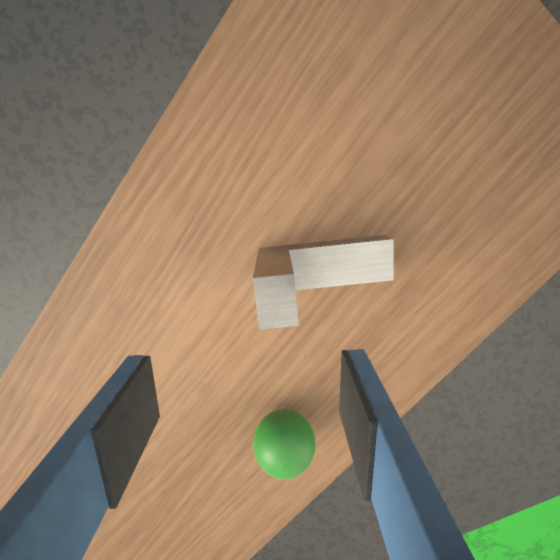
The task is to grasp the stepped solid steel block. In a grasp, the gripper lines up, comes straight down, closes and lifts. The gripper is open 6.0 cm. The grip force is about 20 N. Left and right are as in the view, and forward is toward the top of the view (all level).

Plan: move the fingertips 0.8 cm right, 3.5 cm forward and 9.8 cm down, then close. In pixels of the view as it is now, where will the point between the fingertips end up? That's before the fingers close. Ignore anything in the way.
(272, 229)

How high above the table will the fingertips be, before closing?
3.4 cm

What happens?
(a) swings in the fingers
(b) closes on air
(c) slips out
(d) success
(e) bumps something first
b
